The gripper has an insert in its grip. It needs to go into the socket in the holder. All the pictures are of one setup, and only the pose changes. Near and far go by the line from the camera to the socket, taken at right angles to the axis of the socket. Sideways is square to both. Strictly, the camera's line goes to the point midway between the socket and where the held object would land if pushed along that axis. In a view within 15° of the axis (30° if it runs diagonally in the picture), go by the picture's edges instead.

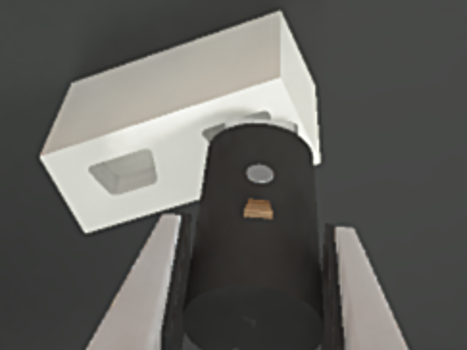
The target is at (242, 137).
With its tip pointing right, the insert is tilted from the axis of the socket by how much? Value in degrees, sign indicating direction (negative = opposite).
+0.2
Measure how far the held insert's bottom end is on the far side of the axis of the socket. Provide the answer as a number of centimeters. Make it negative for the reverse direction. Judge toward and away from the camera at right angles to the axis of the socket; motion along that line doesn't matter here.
-0.24
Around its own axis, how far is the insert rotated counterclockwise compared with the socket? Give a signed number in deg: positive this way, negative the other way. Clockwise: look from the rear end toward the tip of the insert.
-25.3
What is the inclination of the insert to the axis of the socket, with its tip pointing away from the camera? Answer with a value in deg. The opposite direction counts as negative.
+2.8

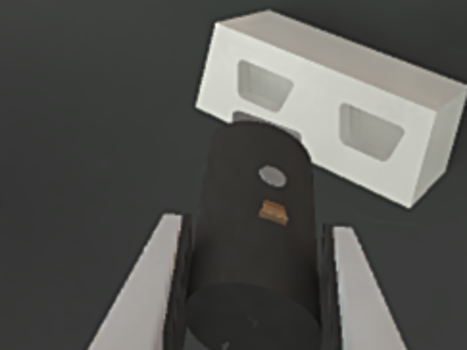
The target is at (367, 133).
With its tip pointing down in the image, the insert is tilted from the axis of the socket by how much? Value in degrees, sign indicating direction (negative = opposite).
-29.5
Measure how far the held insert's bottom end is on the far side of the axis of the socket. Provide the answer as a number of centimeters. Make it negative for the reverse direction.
+1.01
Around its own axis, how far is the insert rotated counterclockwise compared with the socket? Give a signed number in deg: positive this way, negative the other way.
-10.1
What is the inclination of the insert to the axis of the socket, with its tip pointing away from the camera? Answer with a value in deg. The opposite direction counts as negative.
+11.0

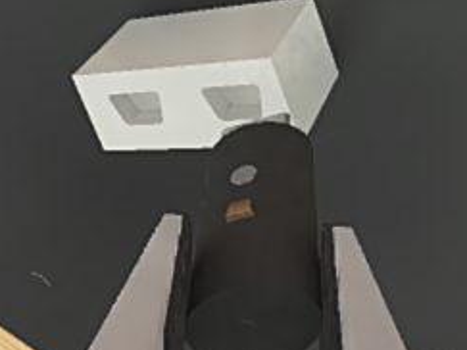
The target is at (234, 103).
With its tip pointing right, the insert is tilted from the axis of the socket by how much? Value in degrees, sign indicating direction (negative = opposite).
-15.2
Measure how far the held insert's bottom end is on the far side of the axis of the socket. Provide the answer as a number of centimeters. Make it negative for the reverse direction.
-0.88
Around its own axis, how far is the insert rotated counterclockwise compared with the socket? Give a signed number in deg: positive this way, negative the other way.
+0.4
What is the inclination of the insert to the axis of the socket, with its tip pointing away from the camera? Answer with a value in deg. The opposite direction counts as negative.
+14.3
